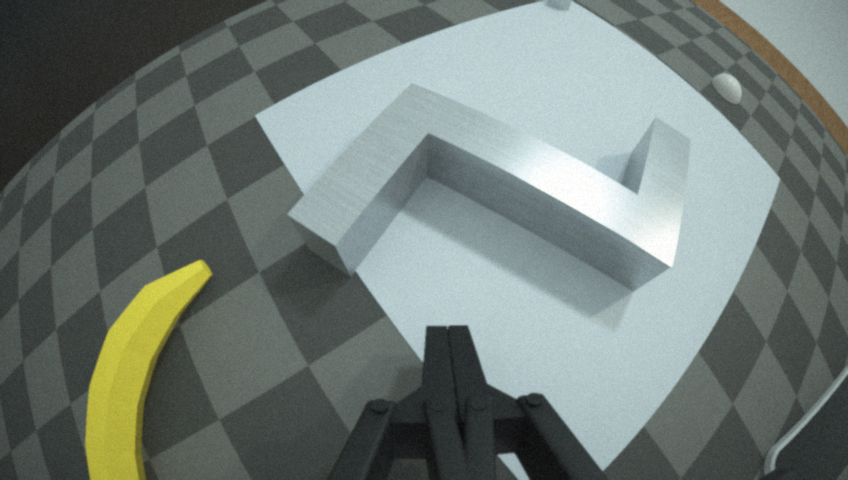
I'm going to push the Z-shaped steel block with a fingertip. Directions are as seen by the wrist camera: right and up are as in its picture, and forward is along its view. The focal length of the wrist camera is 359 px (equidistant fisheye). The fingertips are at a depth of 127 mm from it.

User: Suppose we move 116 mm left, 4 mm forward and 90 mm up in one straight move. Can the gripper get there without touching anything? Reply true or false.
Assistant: false

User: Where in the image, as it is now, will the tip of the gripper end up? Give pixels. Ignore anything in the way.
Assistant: (184, 124)

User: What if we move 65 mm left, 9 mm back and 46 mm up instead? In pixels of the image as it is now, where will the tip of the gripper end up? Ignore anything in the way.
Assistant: (262, 217)
